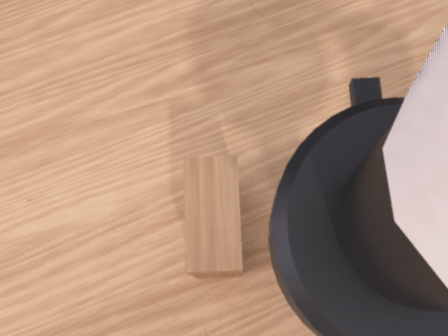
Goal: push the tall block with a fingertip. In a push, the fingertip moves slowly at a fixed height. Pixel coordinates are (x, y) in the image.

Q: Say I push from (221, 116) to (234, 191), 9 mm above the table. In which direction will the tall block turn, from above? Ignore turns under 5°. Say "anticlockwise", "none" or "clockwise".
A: clockwise

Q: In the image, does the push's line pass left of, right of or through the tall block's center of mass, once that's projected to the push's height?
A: Right of it

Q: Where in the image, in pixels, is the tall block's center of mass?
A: (216, 222)

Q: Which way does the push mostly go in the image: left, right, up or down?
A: down
